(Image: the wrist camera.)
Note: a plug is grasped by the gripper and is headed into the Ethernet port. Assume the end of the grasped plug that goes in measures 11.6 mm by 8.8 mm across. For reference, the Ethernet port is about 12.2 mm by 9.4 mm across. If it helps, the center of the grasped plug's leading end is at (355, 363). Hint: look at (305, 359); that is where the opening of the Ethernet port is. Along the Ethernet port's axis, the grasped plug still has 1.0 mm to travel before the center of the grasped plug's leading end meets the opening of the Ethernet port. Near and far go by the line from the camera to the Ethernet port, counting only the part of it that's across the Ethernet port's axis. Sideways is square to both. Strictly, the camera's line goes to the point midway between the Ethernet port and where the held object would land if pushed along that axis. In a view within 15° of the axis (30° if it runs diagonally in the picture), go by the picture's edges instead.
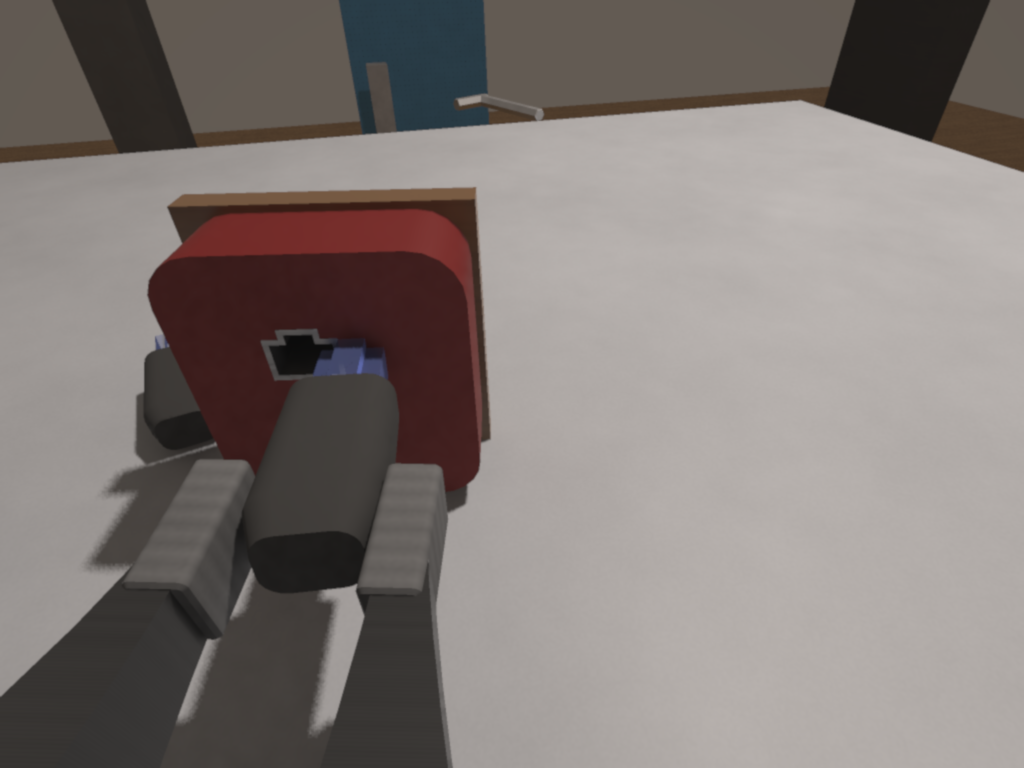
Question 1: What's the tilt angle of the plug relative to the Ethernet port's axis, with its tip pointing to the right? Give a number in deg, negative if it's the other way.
-2.4
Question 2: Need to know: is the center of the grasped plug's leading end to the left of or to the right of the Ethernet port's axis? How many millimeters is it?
right, 8.9 mm
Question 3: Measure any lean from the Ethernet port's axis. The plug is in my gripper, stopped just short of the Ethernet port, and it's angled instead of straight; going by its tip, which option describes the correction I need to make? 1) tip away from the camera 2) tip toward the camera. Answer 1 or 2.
2
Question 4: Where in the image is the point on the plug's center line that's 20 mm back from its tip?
(341, 423)
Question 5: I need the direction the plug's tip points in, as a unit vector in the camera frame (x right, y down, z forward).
[-0.13, -0.54, 0.83]
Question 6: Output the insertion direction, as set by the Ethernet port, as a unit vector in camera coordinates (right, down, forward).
[-0.04, -0.62, 0.79]
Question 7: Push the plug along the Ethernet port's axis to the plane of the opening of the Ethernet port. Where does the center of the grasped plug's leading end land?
(356, 360)
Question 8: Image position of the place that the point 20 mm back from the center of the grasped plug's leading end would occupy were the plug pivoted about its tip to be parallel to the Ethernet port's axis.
(331, 433)
